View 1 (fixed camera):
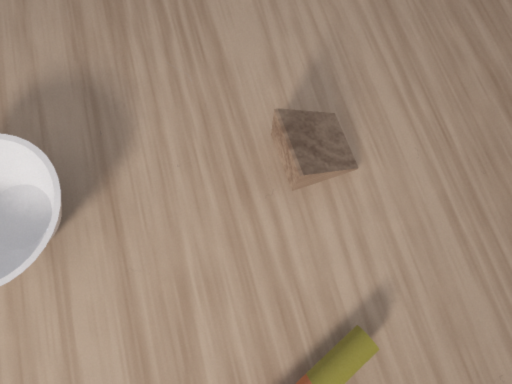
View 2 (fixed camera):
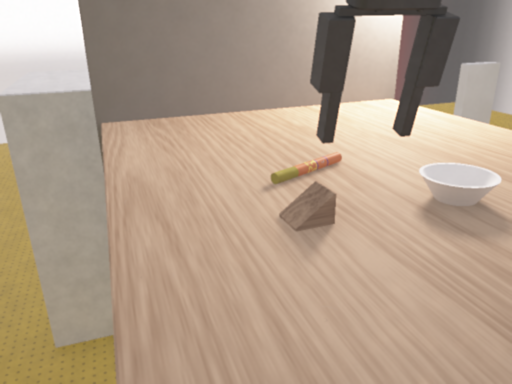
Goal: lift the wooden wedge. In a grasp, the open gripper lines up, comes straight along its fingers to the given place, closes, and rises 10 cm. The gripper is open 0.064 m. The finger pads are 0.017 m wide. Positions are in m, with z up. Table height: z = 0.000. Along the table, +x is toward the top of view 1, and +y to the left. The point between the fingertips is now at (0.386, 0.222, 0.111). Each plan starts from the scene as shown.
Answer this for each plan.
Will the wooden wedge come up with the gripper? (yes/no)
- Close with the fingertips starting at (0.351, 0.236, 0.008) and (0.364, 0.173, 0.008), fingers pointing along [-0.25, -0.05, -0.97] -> no
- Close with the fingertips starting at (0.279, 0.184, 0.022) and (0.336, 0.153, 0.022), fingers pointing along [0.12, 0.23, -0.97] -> no
